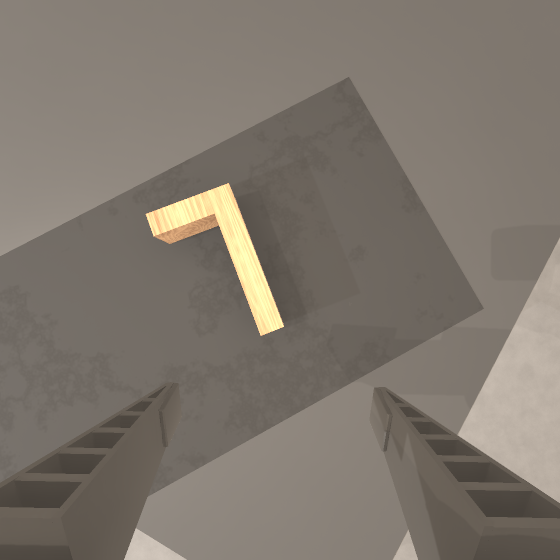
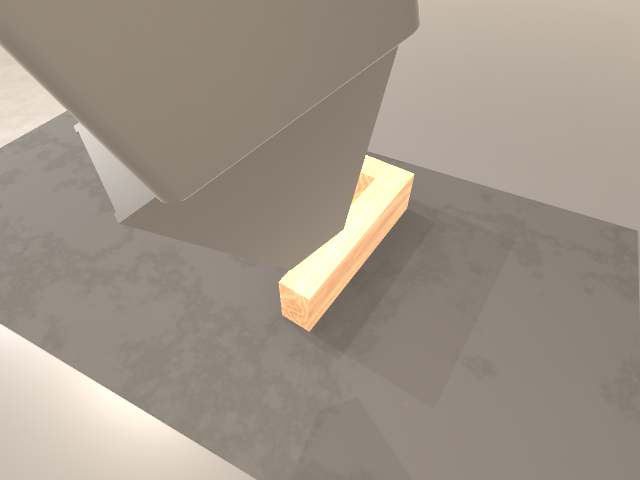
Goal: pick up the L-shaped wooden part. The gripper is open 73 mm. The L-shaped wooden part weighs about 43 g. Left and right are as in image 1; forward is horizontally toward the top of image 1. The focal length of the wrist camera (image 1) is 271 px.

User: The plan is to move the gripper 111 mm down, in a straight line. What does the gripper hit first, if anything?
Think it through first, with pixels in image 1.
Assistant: Path of the gripper's tip: (276, 401) to (277, 347)
Height above the table: 108 mm to -3 mm
After 106 mm, a finger hits the table at (326, 358).
Answer: The table

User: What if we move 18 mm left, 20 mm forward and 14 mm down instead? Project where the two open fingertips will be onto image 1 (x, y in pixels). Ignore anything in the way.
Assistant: (152, 340) and (317, 344)

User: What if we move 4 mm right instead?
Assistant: (190, 399) and (381, 403)
